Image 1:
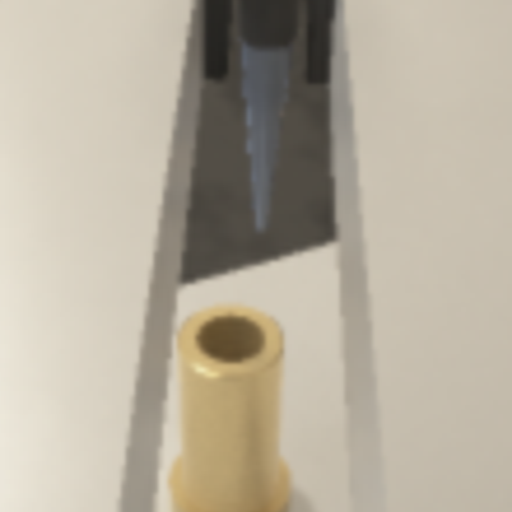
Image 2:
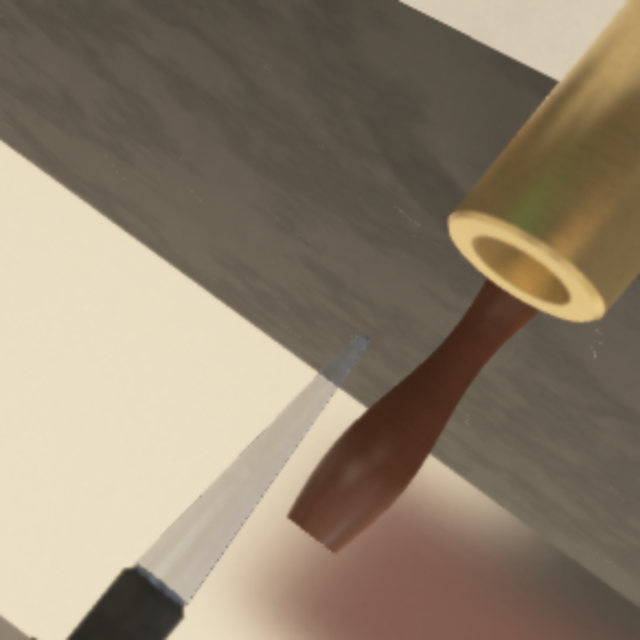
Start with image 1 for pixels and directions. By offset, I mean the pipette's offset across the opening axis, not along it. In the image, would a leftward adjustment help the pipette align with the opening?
Yes

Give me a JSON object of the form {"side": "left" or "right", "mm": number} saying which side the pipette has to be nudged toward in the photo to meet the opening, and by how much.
{"side": "left", "mm": 3.8}

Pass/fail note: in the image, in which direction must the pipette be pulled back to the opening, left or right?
Left

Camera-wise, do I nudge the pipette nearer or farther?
nearer

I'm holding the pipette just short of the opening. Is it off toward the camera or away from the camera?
It's off away from the camera.
